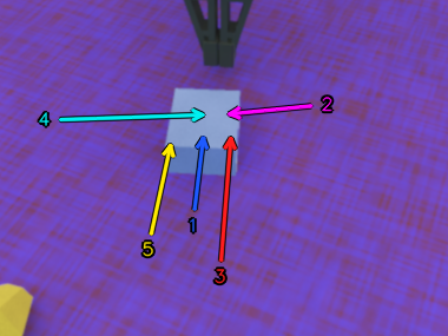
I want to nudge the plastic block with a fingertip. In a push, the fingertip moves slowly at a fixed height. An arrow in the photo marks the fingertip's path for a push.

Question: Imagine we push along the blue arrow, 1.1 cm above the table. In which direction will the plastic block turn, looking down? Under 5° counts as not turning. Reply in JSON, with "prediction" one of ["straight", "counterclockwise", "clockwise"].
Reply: {"prediction": "straight"}
